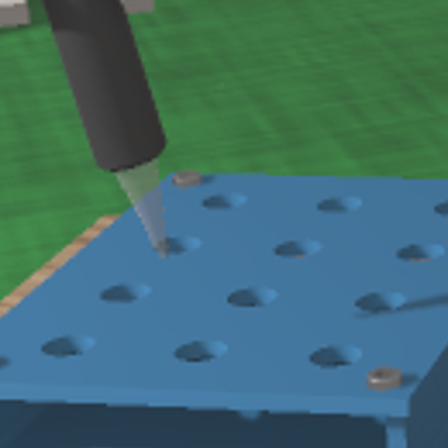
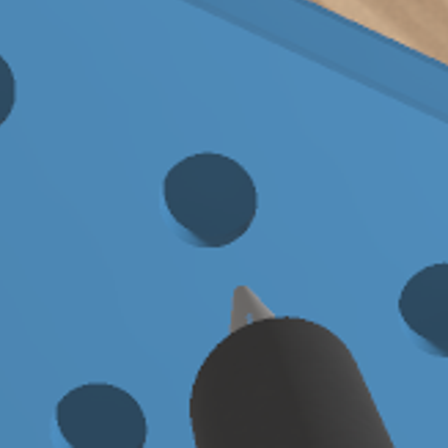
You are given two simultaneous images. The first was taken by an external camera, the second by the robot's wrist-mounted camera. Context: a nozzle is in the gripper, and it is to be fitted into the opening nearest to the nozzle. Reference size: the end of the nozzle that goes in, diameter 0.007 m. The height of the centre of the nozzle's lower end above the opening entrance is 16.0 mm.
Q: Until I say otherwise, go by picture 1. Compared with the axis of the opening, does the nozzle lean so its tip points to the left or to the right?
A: Right

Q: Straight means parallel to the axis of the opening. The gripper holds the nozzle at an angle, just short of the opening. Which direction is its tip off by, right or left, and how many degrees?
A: Right, 12 degrees

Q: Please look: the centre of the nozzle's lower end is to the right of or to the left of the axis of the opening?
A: Left

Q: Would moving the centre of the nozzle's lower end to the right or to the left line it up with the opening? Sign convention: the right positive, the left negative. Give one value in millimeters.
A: 4.3

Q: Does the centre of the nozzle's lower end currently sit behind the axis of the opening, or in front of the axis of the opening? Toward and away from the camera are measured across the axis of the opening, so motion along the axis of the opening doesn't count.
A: Behind
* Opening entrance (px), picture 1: [200, 350]
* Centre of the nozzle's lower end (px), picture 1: [165, 257]
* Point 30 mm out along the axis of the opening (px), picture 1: [185, 174]
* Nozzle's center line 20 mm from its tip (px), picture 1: [128, 144]
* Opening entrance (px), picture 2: [208, 200]
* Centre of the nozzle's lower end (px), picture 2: [242, 294]
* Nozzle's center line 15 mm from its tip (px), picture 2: [269, 378]
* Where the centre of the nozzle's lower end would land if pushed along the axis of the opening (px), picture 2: [257, 219]
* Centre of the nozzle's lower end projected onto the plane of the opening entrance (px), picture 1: [173, 350]
